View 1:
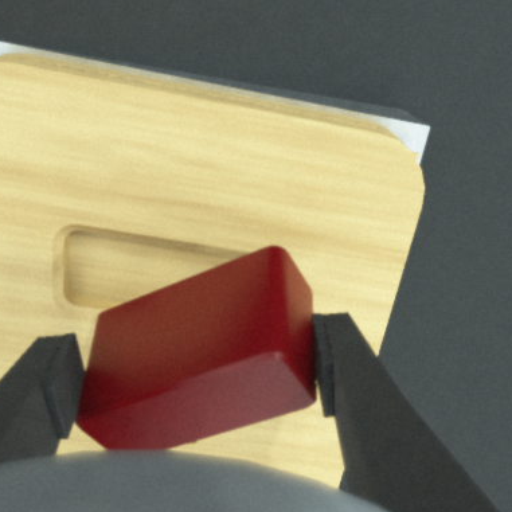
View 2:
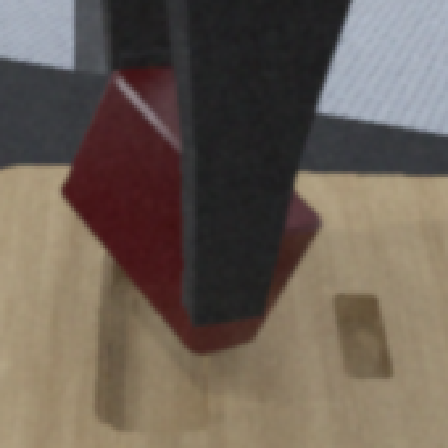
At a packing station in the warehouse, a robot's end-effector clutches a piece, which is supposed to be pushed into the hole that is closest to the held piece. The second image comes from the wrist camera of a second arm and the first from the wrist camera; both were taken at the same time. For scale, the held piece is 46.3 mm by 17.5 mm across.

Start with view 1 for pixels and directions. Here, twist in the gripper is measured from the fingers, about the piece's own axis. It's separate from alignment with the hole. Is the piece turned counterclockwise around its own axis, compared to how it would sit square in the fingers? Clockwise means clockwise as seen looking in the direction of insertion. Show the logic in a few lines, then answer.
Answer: Across its leading end, its midline runs from (119,336) to (296,269)
Square in the fingers, that would run from (100,308) to (306,301)
So it's rolled about 24° counterclockwise
Final answer: Yes

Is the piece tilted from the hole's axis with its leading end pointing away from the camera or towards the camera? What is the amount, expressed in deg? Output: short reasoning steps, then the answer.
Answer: Leading end at (203,304)
20 mm back along its center line: (196,376)
If it were straight, that would be at (198,348)
The difference has a component of 30.7 px away from the camera
At about 4.46 px/mm, that's 30.7 / 4.46 = 6.9 mm
Its rear end leans asin(6.9 / 20) = 20° that way, so its leading end points towards the camera
Final answer: 20° towards

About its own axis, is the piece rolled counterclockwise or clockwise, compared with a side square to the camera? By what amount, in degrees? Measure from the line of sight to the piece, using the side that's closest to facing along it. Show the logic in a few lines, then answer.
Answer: Across its leading end, its midline runs from (119,336) to (296,269)
Square to the camera, that would run from (97,293) to (304,315)
So it's rolled about 35° counterclockwise
Final answer: 35° counterclockwise

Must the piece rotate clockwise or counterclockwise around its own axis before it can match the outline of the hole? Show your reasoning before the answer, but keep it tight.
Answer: Across its leading end, its midline runs from (119,336) to (296,269)
Matched to the hole, that would run from (97,290) to (303,318)
So it's rolled about 38° counterclockwise
Final answer: Clockwise
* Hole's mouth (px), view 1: (168,286)
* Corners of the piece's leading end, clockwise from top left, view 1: (97,314), (279,242), (312,294), (139,356)
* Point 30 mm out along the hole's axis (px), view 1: (154,349)
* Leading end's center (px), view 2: (154,264)
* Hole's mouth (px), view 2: (157,330)
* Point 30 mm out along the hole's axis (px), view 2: (163,202)
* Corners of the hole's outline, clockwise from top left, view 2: (112,249), (203,251), (210,424), (104,422)
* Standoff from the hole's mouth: 9.1 mm
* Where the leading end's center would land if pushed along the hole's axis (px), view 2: (152,301)
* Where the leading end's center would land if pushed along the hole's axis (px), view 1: (204,287)

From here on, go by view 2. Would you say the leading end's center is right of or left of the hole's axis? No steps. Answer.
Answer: Left

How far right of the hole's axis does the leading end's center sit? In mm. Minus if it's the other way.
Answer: -1.2
